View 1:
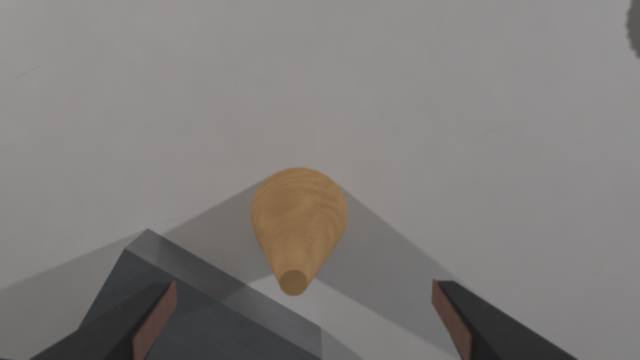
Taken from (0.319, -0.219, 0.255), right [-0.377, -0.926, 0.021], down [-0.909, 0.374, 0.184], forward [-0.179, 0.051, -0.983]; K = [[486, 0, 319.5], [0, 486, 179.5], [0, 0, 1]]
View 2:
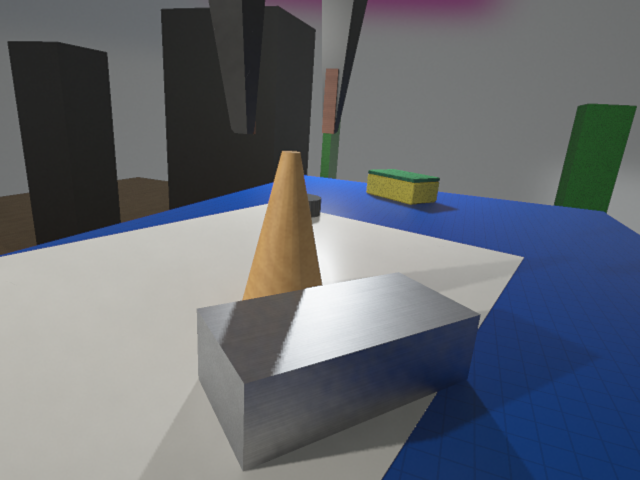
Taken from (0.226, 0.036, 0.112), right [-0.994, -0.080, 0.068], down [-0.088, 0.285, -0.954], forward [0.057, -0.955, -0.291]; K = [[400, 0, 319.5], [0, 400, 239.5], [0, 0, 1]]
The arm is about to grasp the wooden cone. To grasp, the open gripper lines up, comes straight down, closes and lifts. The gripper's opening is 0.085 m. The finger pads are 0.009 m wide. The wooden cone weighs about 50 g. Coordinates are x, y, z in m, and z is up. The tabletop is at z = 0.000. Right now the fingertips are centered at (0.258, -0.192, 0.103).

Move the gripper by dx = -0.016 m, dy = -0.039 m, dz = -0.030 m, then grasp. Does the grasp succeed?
No.

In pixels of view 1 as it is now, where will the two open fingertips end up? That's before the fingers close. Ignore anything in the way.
(304, 260) and (518, 259)

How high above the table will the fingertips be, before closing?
0.073 m

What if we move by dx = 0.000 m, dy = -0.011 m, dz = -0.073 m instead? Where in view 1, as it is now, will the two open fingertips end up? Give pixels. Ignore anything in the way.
(237, 221) and (415, 220)

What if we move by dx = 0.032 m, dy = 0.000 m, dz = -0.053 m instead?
(177, 175) and (376, 175)

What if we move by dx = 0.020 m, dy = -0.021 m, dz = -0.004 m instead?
(212, 212) and (469, 211)

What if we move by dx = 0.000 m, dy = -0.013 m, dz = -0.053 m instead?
(235, 232) and (429, 231)

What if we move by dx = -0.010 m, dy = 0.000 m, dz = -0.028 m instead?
(206, 286) and (423, 284)

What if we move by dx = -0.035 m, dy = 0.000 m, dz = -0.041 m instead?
(237, 323) and (435, 321)

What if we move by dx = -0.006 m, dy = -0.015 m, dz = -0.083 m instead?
(253, 222) and (423, 222)

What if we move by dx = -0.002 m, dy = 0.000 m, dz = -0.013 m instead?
(188, 282) and (424, 280)
